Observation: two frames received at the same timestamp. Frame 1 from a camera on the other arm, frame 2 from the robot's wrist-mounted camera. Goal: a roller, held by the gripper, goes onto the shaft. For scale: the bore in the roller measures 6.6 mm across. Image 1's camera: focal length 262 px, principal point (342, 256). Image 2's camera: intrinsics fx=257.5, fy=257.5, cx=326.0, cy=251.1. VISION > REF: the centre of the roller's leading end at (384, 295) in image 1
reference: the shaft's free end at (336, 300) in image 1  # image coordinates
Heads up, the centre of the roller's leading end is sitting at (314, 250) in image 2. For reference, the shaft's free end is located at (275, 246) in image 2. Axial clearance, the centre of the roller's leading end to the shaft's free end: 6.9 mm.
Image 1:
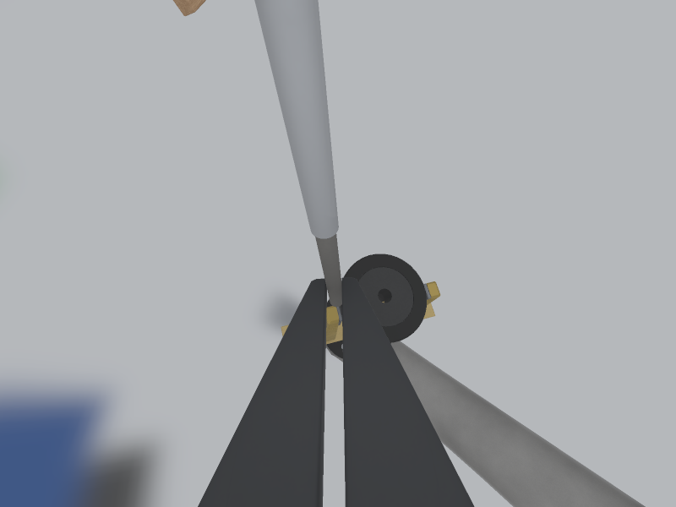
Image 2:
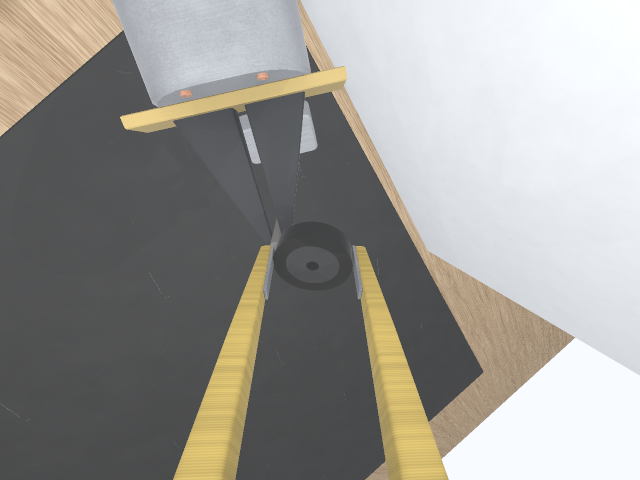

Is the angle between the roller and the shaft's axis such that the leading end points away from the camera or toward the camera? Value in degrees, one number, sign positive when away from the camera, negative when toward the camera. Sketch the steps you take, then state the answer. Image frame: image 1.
Leading end at (384, 295)
10 mm back along its center line: (378, 299)
If it were straight, that would be at (382, 303)
The difference has a component of 4.0 px away from the camera
At about 1.93 px/mm, that's 4.0 / 1.93 = 2.1 mm
Its rear end leans asin(2.1 / 10) = 12° that way, so its leading end points toward the camera
So: -12
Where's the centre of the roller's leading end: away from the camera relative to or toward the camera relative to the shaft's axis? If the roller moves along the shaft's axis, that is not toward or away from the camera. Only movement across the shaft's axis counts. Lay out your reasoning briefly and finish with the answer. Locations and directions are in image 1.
Image 1: leading end at (384, 295), shaft at (336, 300)
Image 2: leading end at (314, 250), shaft at (275, 246)
Let g be the gap along the axis, d the offset away from image 1's camera, and s the offset to the right in image 1
s ≈ 21.0 mm
In image 1 it looks 1.7 mm out along the axis: 0.38 g - 0.9 d + 0.23 s = 1.7
In image 2 it looks -2.1 mm out along the axis: 0.47 g + 0.74 d - 0.48 s = -2.1
Solving: g = 6.9 mm, d = 6.4 mm
So: Away
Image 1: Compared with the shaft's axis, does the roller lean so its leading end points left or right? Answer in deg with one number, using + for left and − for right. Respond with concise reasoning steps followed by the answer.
Leading end at (384, 295)
10 mm back along its center line: (378, 299)
If it were straight, that would be at (382, 303)
The difference has a component of 4.2 px left
At about 2.07 px/mm, that's 4.2 / 2.07 = 2.0 mm
Its rear end leans asin(2.0 / 10) = 12° that way, so its leading end points right
So: -12
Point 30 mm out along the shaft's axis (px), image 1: (340, 322)
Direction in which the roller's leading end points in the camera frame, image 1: [0.14, -0.31, -0.94]
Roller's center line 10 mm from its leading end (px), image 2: (312, 263)
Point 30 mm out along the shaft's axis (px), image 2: (269, 276)
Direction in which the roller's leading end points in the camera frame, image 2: [0.06, -0.69, 0.72]
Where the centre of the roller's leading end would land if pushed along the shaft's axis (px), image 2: (314, 244)
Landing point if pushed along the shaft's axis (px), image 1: (386, 289)
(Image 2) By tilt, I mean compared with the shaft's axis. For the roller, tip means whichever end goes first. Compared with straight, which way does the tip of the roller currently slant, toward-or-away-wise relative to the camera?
Toward the camera
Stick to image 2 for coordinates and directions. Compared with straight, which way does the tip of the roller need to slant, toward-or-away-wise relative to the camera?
Away from the camera
